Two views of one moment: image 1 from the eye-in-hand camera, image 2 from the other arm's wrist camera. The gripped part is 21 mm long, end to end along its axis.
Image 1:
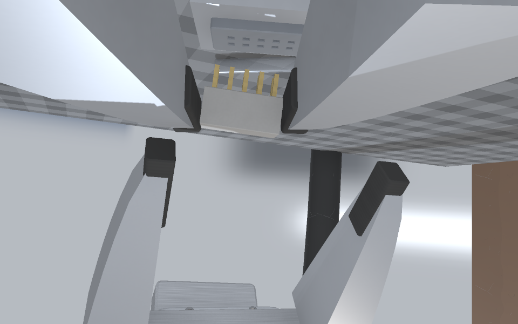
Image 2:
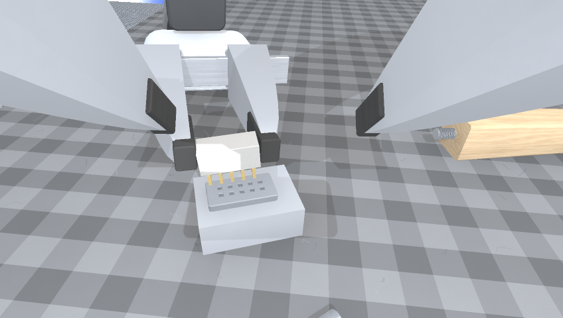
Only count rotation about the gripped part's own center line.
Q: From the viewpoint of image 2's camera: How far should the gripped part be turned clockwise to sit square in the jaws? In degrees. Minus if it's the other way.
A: -4

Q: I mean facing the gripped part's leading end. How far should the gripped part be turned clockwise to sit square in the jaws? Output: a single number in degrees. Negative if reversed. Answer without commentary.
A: 4

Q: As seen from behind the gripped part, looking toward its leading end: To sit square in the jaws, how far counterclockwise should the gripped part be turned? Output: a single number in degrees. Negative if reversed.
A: 4

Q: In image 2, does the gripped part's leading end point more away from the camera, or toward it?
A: Away
